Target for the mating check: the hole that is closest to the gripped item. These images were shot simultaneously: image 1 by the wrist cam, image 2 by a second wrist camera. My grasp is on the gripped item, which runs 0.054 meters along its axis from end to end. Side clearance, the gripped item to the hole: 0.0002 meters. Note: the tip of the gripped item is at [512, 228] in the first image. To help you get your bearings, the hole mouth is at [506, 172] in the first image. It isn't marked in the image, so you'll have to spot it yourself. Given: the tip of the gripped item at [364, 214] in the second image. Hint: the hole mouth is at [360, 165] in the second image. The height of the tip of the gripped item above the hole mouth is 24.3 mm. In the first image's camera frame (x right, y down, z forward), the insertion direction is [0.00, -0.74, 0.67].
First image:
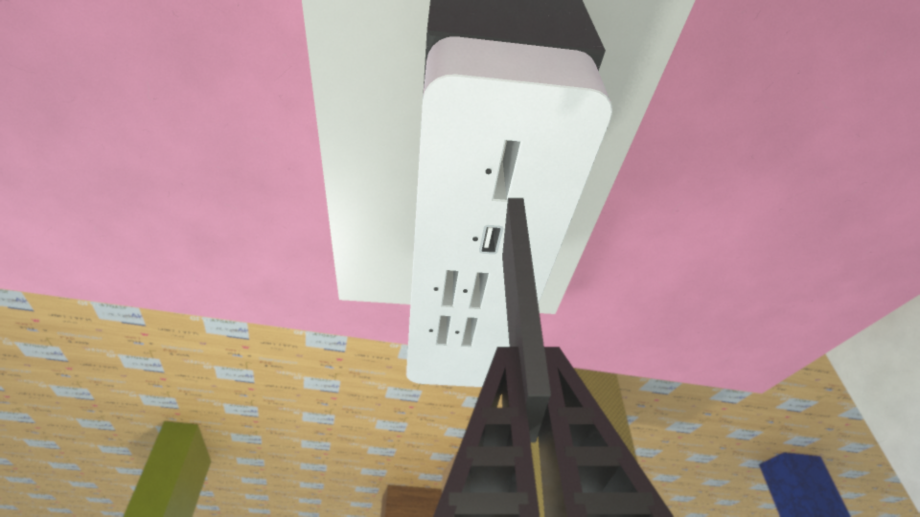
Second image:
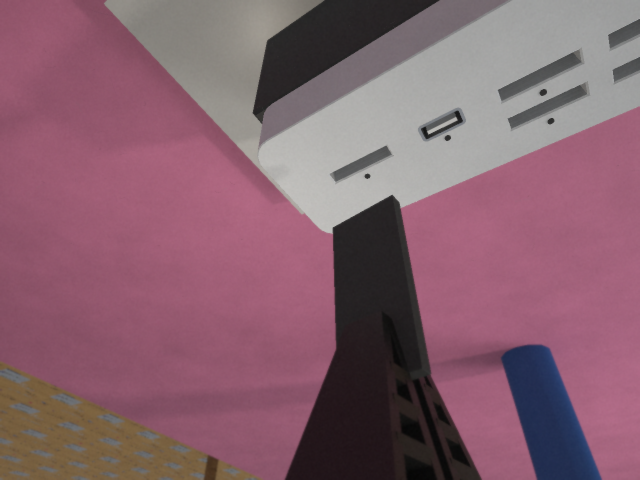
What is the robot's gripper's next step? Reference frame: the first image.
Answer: Turn the gripped item 6° clockwise, as seen from its back end. Then push it straight in.
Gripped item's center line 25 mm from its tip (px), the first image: [520, 303]
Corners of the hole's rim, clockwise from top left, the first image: [505, 140], [520, 142], [506, 201], [493, 199]
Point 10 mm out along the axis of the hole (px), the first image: [508, 194]
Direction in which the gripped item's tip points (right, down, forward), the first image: [0.00, -0.74, 0.67]
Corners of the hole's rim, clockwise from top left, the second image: [329, 174], [386, 146], [392, 155], [335, 182]
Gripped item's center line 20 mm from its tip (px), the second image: [370, 266]
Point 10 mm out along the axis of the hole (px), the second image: [361, 184]
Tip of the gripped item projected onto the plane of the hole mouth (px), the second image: [359, 165]
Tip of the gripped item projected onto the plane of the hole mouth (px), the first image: [506, 172]
